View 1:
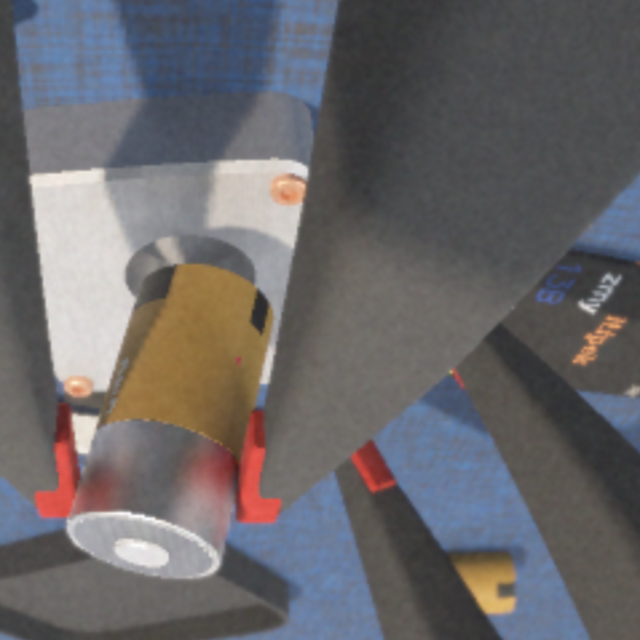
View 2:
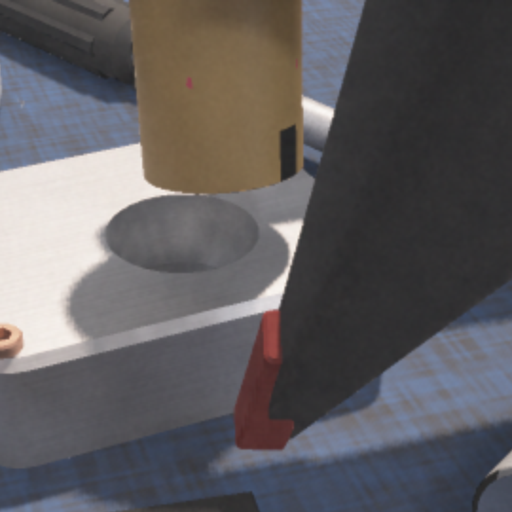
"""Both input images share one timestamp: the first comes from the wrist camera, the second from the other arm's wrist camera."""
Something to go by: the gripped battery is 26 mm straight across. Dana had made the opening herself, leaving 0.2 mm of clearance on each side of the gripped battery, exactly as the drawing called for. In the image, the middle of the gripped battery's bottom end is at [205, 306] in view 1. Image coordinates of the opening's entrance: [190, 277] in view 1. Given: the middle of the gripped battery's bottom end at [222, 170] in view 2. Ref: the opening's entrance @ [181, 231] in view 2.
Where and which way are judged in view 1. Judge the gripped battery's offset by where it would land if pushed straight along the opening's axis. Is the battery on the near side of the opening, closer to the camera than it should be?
Yes
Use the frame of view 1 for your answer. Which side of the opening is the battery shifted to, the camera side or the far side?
The camera side, 6.0 mm.
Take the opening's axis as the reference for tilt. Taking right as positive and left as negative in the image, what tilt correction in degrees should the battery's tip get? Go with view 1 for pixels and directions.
-12°
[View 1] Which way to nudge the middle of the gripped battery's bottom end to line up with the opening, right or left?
left
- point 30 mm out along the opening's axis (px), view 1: [188, 405]
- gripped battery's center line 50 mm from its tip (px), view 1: [142, 549]
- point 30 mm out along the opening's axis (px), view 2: [182, 59]
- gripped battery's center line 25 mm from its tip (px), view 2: [215, 8]
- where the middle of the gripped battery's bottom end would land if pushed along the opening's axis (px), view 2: [220, 234]
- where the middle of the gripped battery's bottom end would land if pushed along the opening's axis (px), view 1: [205, 259]
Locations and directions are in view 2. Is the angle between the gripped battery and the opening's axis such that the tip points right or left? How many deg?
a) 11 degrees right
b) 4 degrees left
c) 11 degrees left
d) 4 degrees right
d
